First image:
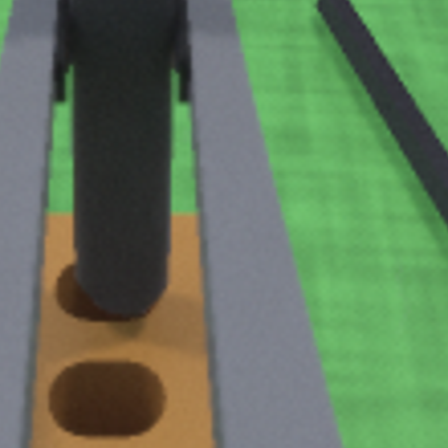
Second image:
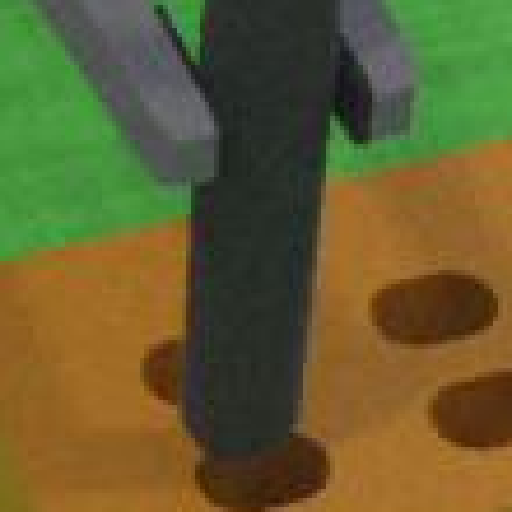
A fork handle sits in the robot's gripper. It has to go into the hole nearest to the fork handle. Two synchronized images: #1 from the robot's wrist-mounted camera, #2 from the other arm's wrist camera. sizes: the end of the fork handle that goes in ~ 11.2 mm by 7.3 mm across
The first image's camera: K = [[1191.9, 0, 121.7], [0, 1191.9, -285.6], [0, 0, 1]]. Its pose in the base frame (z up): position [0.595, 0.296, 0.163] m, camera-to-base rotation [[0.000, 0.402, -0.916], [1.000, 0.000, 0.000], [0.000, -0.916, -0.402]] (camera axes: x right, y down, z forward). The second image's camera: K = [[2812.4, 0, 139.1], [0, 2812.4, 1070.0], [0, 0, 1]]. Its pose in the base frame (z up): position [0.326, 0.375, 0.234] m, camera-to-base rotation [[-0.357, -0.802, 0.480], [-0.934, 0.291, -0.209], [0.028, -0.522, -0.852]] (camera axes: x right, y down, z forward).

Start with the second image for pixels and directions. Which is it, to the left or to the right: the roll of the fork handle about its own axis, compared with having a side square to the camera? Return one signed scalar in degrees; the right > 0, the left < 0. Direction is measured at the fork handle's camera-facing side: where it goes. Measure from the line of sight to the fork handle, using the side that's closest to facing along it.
11
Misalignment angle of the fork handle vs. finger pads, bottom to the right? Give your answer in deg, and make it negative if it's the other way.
0
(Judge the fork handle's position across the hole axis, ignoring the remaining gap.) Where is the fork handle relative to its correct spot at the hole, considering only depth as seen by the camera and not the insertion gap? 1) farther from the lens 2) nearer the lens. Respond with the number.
1
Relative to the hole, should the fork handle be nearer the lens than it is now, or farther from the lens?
Nearer
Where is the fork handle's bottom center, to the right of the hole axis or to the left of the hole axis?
left
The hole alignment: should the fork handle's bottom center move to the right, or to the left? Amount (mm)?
right, 2.7 mm
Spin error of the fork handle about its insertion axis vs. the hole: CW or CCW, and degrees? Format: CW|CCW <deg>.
CW 14
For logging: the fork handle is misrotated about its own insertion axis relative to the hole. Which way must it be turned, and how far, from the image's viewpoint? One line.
counterclockwise 14 degrees
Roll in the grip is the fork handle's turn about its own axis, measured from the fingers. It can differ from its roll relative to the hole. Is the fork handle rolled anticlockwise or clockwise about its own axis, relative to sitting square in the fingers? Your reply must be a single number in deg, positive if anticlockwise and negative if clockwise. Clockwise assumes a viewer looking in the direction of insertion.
-14
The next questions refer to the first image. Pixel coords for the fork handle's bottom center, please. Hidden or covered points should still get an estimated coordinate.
(122, 298)
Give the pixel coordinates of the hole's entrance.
(108, 288)
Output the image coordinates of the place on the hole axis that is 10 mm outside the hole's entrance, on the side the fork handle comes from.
(108, 227)
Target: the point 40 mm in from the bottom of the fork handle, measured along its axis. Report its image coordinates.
(122, 23)
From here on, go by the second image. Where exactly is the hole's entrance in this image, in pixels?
(263, 471)
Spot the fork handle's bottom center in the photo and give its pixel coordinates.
(236, 442)
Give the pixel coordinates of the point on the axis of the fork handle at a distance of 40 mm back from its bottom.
(265, 88)
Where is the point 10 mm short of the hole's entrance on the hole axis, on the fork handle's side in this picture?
(270, 393)
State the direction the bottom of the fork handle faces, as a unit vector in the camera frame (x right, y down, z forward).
[-0.03, 0.52, 0.85]
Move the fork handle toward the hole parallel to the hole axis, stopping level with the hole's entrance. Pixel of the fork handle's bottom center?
(235, 455)
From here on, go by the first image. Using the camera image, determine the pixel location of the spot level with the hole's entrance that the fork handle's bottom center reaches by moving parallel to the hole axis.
(122, 308)
